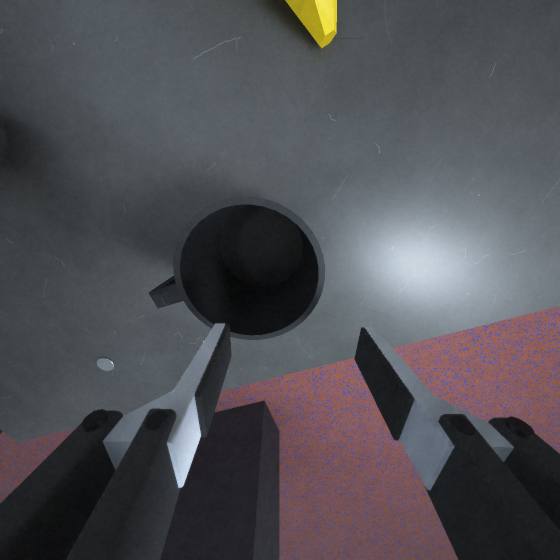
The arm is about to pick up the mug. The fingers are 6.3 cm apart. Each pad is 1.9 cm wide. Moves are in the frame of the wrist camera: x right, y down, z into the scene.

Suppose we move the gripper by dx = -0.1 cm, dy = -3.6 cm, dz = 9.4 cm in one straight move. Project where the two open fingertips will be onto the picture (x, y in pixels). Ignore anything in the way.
[254, 274] and [318, 276]

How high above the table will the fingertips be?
-0.1 cm

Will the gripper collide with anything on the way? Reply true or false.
true

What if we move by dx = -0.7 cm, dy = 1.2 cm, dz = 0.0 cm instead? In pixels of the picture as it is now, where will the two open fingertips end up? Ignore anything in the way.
[216, 365] and [343, 368]

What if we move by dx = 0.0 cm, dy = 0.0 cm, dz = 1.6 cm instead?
[237, 331] and [346, 334]

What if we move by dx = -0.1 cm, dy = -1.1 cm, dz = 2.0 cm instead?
[237, 311] and [341, 314]

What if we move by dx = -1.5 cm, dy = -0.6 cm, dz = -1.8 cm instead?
[182, 338] and [338, 342]
